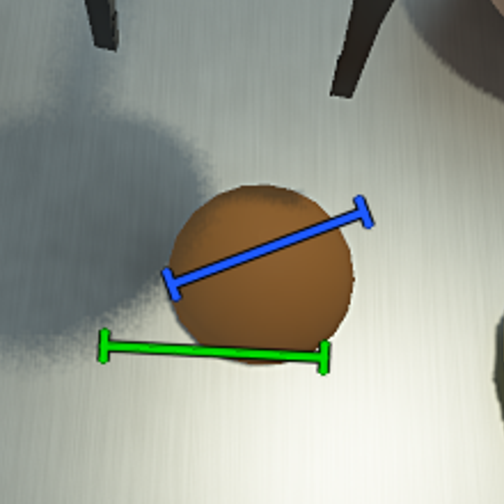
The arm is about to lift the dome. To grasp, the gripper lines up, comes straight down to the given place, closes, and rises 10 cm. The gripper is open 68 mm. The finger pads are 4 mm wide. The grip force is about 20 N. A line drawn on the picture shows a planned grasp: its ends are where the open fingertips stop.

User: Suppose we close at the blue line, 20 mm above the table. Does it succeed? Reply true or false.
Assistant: false
